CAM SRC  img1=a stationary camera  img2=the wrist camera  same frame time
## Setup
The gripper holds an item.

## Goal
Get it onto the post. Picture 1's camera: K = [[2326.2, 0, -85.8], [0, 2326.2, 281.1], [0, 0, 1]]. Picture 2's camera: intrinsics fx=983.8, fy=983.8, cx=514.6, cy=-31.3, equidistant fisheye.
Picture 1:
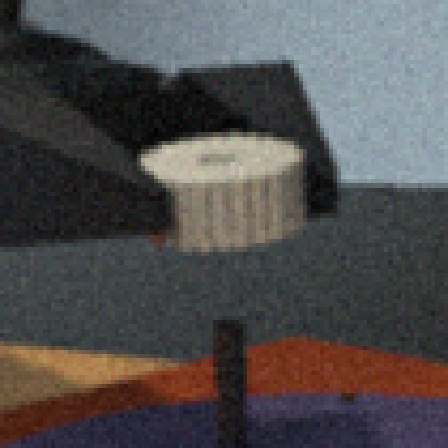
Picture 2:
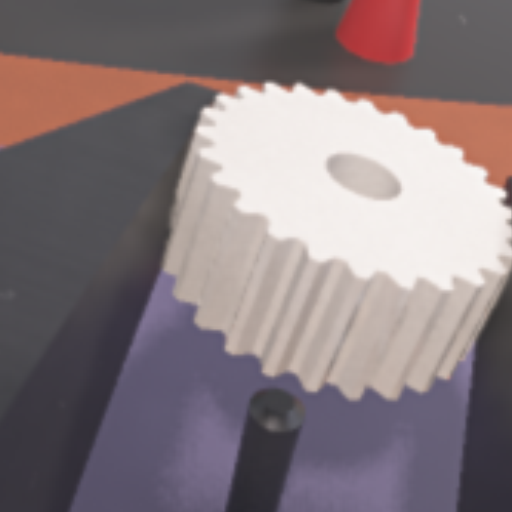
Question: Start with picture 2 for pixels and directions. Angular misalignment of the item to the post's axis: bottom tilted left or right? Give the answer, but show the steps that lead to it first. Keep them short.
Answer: Bottom at (318,282)
10 mm back along its center line: (350,206)
If it were straight, that would be at (339,209)
The difference has a component of 10.2 px right
At about 10.2 px/mm, that's 10.2 / 10.2 = 1.0 mm
Its top leans asin(1.0 / 10) = 6° that way, so its bottom points left
Answer: Left
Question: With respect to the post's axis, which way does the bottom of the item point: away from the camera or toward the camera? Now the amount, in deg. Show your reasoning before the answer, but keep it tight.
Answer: If it were straight, the item would be seen about 48° from end-on
It's seen about 55° from end-on
Its top leans 55 - 48 = 7° away from the camera, so its bottom points toward the camera
Answer: Toward, 7°
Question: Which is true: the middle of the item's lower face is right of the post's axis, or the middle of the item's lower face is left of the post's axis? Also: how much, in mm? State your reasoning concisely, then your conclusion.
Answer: Bottom at (318,282), post at (279,400)
Gap along the axis ≈ 19.9 mm
Pushed straight on, it lands at (285,402)
Its miss has a component of 6.8 px right
Scale that way ≈ 8.69 px/mm
Offset = 6.8 / 8.69 = 0.8 mm
Answer: Right, 0.8 mm
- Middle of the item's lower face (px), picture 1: (223,223)
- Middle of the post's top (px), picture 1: (229,318)
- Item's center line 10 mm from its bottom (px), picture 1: (220,176)
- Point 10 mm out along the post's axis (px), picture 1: (228,271)
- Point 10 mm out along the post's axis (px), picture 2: (294,344)
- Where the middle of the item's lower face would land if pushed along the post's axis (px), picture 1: (225,319)
